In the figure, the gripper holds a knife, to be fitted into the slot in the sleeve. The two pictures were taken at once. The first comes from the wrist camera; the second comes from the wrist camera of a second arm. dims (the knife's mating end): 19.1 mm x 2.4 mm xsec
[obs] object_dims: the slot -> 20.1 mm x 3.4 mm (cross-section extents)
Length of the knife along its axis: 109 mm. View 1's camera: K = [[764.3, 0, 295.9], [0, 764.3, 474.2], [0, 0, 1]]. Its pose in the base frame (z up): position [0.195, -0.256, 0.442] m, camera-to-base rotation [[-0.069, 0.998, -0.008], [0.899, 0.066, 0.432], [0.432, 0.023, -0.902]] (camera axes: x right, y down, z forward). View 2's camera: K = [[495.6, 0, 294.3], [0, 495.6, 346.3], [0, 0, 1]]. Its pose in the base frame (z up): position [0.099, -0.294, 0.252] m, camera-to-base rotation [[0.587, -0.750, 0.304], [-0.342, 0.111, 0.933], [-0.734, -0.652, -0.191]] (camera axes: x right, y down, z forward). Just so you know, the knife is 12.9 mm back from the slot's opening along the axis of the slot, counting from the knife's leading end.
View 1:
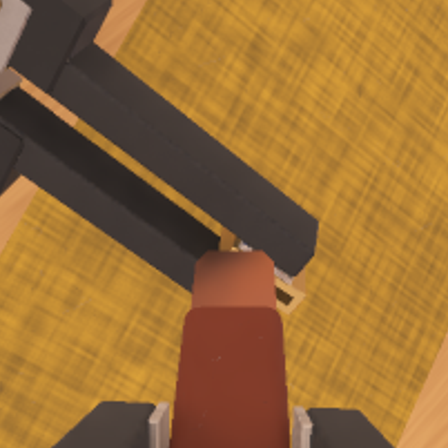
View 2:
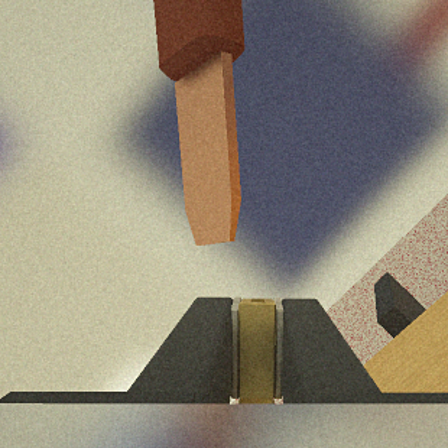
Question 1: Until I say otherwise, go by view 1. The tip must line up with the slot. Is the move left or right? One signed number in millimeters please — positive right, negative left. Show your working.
Tip at (235, 252), slot at (262, 283)
Gap along the axis ≈ 12.9 mm
Pushed straight in, it lands at (237, 228)
Its miss has a component of 27.9 px left
Scale that way ≈ 3.68 px/mm
Offset = 27.9 / 3.68 = 7.6 mm
Answer: +7.6
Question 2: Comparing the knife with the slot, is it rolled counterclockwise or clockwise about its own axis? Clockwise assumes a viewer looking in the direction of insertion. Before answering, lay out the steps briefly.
Across its tip, its midline runs from (207, 252) to (262, 252)
Matched to the slot, that would run from (212, 237) to (257, 267)
So it's rolled about 36° counterclockwise
Answer: counterclockwise
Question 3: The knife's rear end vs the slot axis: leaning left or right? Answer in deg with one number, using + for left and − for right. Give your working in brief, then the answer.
Tip at (235, 252)
50 mm back along its center line: (232, 361)
If it were straight, that would be at (225, 374)
The difference has a component of 7.0 px right
At about 4.88 px/mm, that's 7.0 / 4.88 = 1.4 mm
Its rear end leans asin(1.4 / 50) = 2° that way, so its tip points left
Answer: -2
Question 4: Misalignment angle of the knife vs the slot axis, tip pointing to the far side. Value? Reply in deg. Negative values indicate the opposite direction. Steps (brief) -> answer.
Tip at (235, 252)
50 mm back along its center line: (232, 361)
If it were straight, that would be at (225, 374)
The difference has a component of 13.2 px to the near side
At about 3.89 px/mm, that's 13.2 / 3.89 = 3.4 mm
Its rear end leans asin(3.4 / 50) = 4° that way, so its tip points to the far side
Answer: +4
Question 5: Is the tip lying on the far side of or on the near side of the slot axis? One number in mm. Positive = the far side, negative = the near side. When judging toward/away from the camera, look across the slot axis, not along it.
-16.0
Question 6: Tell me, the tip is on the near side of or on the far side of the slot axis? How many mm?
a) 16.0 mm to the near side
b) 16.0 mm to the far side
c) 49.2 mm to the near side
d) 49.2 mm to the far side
a
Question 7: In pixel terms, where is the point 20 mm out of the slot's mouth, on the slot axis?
(260, 324)
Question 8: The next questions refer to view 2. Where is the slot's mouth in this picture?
(257, 300)
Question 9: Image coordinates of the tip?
(214, 243)
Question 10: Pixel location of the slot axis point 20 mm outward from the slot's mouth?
(258, 219)
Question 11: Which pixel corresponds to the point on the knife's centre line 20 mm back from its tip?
(207, 147)
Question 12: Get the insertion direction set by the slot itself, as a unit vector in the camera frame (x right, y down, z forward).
[-0.02, 0.99, 0.14]
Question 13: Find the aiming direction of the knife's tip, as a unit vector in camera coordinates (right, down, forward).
[0.05, 0.99, 0.15]
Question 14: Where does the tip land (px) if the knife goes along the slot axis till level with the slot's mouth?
(214, 302)
